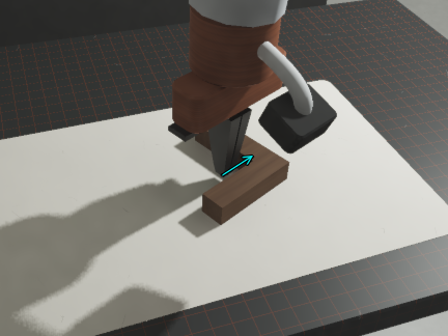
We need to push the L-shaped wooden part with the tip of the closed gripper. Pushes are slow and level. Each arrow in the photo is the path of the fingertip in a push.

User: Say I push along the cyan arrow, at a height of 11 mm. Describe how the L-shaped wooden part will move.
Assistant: It slides along with almost no turn.

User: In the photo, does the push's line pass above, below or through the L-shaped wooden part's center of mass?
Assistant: Through it

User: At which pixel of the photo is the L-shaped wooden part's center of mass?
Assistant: [239, 166]

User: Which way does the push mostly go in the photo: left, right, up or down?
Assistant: right

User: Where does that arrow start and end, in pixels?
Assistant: From [222, 175] to [251, 156]
